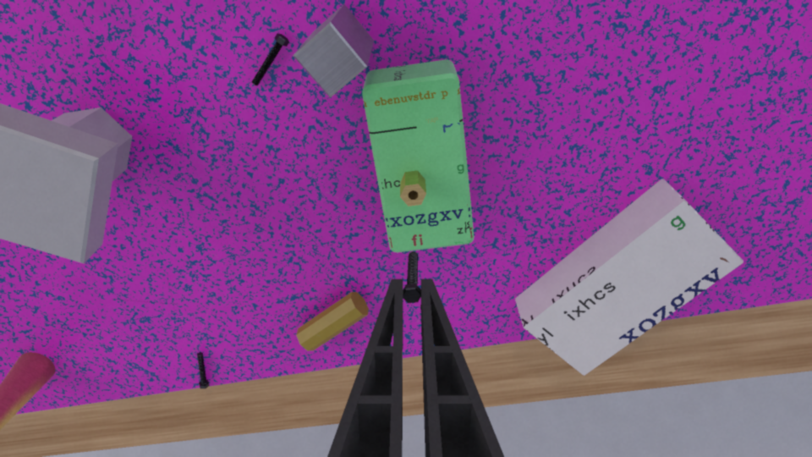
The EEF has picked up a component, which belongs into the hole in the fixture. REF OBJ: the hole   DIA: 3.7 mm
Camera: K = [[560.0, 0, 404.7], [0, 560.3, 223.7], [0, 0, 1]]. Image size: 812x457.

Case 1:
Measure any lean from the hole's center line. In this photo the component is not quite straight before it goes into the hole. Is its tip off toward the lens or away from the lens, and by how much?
Away from the lens, 2°
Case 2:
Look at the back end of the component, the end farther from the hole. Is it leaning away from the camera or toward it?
Toward it
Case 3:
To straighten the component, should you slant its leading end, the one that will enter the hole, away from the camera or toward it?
toward
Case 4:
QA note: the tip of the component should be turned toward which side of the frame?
Left
